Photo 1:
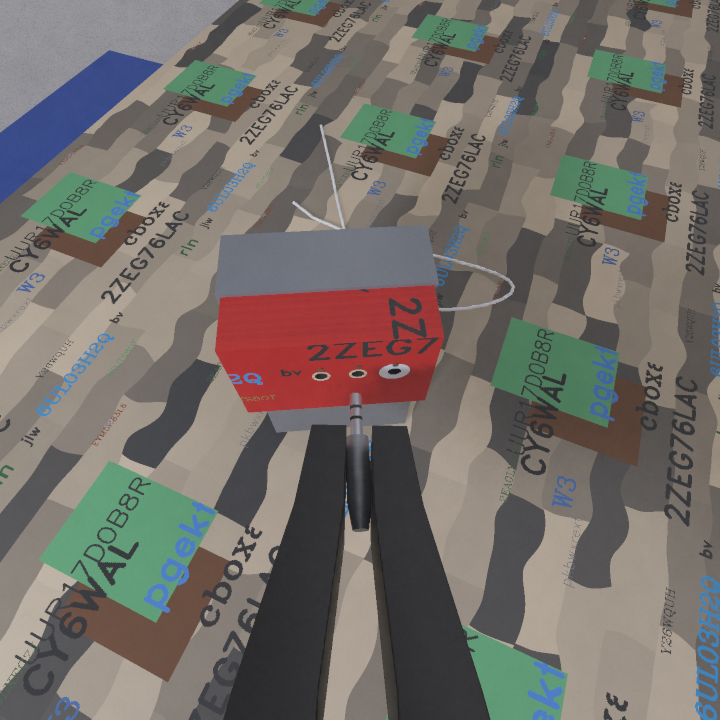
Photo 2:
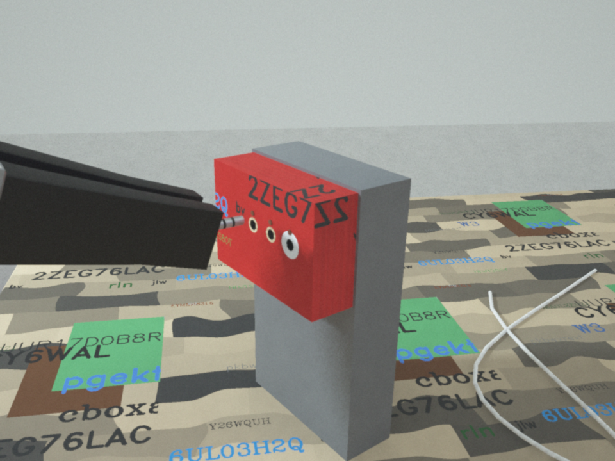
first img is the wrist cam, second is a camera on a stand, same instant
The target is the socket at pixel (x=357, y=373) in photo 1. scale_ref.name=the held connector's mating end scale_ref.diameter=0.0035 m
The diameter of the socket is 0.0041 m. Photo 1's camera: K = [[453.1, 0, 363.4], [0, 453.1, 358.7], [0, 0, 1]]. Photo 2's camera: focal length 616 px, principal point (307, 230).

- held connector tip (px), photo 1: (355, 394)
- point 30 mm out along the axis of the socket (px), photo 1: (365, 464)
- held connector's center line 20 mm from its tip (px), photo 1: (357, 458)
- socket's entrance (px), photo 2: (270, 234)
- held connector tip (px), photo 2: (243, 219)
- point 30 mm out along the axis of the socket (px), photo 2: (197, 253)
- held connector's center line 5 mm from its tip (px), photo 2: (230, 222)
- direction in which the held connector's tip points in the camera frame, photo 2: [0.81, -0.18, 0.56]
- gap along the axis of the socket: 10.8 mm
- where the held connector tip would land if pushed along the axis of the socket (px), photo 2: (268, 213)
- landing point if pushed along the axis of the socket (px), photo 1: (352, 362)
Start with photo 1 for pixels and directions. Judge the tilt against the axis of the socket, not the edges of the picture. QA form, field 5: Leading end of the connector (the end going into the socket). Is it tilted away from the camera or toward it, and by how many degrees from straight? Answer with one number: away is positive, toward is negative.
1.7°
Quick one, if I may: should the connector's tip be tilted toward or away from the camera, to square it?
Toward
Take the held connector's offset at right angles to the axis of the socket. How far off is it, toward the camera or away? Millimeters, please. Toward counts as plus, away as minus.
+7.7 mm
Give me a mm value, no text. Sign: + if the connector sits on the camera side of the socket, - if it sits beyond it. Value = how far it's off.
7.7
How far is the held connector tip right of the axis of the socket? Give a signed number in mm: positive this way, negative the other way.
-1.4
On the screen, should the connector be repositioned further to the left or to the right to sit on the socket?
It should be repositioned further to the right.
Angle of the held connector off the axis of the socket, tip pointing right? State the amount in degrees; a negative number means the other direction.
1.9
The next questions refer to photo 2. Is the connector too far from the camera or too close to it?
Too close to the camera, by 1.8 mm.
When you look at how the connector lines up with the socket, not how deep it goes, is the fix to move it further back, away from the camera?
Yes
